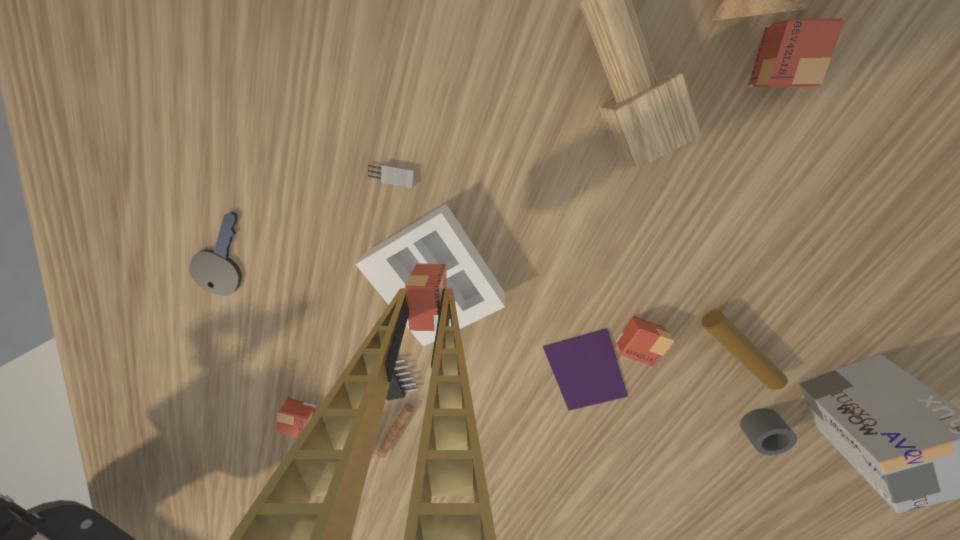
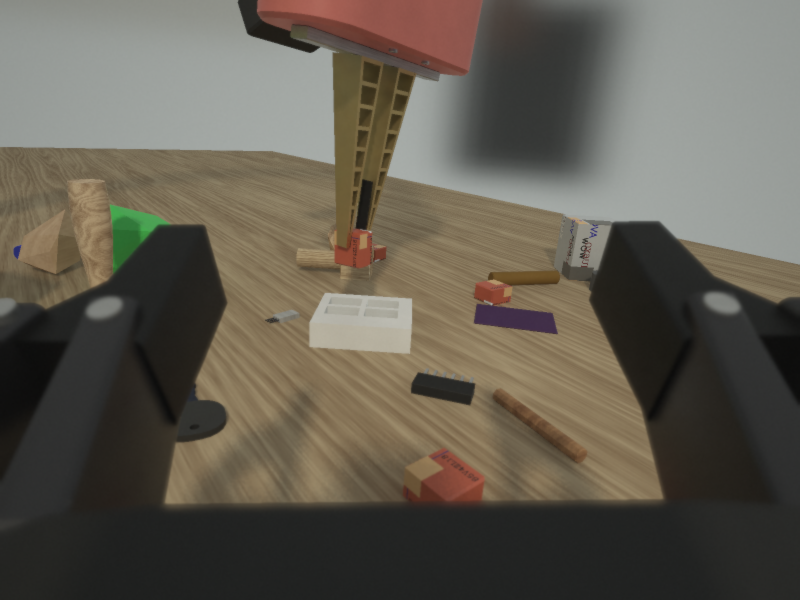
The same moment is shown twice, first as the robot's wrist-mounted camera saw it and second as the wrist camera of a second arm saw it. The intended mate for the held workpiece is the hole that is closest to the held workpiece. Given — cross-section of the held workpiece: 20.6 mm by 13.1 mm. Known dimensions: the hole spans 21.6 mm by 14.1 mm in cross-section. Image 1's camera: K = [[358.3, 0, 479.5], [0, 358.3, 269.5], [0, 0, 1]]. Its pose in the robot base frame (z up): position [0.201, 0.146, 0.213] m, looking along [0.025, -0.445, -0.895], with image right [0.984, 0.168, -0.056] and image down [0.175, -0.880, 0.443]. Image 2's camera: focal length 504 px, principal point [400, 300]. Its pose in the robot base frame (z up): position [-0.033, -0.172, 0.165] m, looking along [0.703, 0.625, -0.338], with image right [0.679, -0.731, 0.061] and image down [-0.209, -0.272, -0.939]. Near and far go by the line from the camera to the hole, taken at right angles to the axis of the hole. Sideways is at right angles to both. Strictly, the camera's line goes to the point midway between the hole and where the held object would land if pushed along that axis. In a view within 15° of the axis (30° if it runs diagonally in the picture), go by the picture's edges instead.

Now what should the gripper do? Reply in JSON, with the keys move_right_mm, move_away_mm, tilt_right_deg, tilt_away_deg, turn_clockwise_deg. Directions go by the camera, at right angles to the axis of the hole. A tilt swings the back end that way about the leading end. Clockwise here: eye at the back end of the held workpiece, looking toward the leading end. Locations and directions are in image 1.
{"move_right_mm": -3.5, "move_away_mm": -2.1, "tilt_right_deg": 0, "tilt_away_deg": 2, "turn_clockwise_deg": -32}
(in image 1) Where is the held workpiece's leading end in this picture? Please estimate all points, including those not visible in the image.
[432, 283]
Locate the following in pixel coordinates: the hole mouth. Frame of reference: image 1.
[436, 253]
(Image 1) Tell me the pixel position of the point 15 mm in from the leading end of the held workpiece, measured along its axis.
[426, 300]
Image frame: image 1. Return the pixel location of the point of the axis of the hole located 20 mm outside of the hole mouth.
[429, 271]
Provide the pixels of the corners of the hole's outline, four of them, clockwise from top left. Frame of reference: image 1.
[413, 243], [435, 229], [459, 264], [437, 276]
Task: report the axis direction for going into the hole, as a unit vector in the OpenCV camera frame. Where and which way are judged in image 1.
[0.06, -0.44, 0.90]
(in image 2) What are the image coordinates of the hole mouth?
[345, 301]
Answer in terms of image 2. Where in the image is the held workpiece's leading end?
[353, 264]
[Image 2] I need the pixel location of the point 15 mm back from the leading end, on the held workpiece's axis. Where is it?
[353, 242]
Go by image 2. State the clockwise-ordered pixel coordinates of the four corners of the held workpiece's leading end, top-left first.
[336, 263], [347, 260], [369, 265], [359, 268]
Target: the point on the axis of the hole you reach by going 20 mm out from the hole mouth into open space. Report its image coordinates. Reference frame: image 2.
[346, 273]
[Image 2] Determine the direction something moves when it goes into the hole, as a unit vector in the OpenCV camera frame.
[-0.06, 0.94, 0.34]
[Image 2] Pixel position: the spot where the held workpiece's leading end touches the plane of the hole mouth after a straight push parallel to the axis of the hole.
[351, 301]
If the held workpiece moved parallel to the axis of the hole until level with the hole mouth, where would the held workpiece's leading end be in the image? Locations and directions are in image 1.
[441, 259]
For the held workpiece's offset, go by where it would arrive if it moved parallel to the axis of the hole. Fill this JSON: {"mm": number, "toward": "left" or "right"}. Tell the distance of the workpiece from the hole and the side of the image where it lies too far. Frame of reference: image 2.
{"mm": 4.1, "toward": "right"}
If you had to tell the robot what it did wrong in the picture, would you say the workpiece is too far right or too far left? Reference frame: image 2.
I'd say it's too far right.
